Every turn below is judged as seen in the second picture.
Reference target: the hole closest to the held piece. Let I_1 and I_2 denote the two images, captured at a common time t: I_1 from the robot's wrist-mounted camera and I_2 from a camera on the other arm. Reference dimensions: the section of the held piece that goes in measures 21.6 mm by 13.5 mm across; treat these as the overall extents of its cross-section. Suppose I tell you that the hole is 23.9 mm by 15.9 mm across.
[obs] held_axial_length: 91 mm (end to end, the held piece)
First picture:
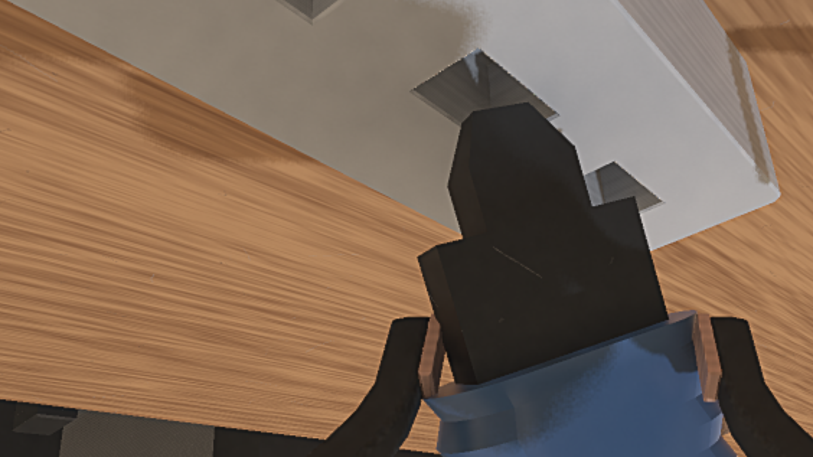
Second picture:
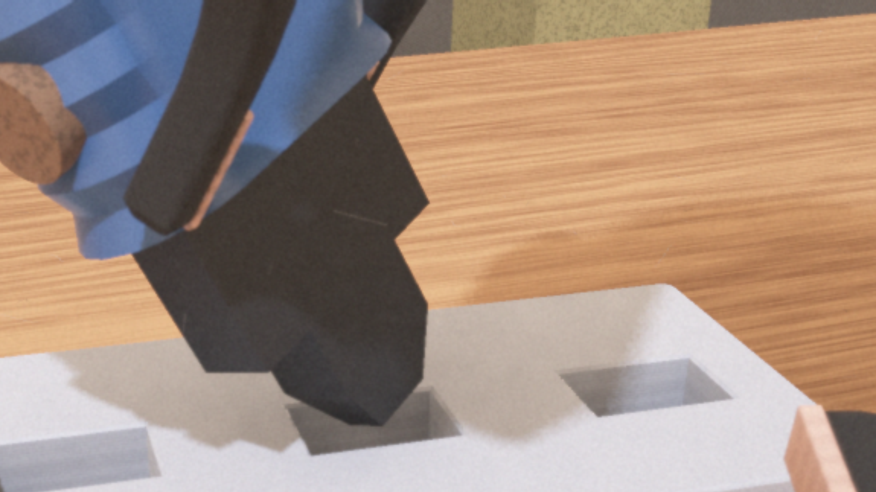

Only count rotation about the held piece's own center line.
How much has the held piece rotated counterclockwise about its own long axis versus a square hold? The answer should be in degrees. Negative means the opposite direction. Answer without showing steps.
-26
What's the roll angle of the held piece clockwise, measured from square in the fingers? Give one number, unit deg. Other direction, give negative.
26
